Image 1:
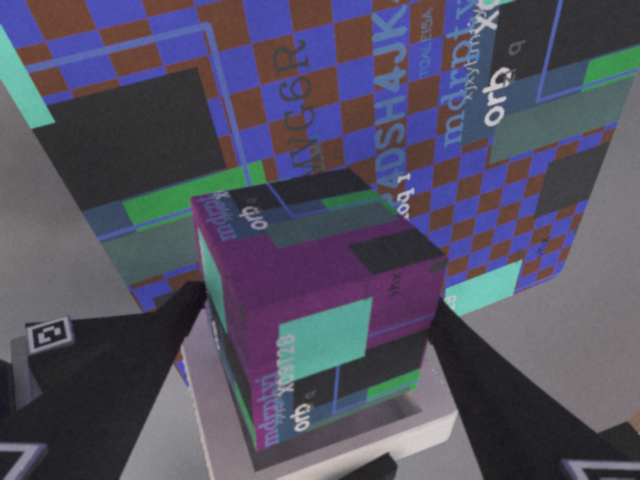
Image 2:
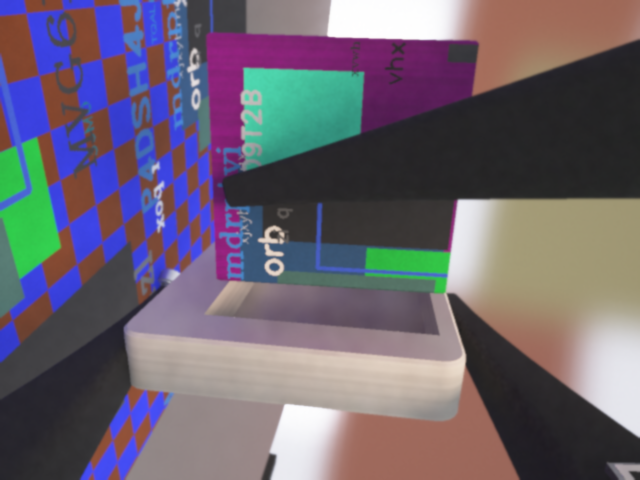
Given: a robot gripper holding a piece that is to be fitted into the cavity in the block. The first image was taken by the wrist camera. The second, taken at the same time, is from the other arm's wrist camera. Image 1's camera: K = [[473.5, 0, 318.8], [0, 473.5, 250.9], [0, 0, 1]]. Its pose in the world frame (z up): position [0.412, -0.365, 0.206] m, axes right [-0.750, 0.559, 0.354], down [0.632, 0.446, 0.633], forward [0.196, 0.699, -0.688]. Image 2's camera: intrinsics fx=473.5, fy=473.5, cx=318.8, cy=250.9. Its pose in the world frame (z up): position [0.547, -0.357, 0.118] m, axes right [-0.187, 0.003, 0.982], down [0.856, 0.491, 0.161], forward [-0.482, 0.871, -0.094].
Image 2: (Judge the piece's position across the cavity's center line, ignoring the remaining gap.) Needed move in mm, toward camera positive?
-2.6 mm
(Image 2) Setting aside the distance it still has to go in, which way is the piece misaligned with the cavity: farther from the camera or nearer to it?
Nearer
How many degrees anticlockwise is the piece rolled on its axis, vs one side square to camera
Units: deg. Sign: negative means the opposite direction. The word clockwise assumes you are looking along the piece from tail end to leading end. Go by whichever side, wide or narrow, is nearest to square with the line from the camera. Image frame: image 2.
-1.6
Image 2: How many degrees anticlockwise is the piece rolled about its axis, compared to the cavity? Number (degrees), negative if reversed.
2.7
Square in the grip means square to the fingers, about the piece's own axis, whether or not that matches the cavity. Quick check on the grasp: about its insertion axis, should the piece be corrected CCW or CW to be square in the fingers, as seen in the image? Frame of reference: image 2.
CW
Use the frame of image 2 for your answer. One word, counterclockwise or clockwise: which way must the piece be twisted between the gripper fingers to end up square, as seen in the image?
clockwise
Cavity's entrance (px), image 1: (310, 371)
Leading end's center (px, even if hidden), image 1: (305, 355)
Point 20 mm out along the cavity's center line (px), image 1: (311, 335)
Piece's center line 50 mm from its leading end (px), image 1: (309, 246)
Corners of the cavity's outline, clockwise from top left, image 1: (212, 336), (349, 301), (422, 411), (254, 472)
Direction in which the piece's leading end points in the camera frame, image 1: [-0.04, 0.80, 0.59]
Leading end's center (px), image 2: (334, 250)
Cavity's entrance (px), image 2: (330, 279)
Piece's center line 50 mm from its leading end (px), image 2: (342, 79)
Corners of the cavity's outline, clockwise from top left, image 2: (259, 242), (420, 254), (439, 335), (203, 314)
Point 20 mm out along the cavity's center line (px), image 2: (333, 219)
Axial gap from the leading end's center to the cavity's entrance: 10.9 mm
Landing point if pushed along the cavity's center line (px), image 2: (332, 282)
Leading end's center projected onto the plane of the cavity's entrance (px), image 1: (305, 375)
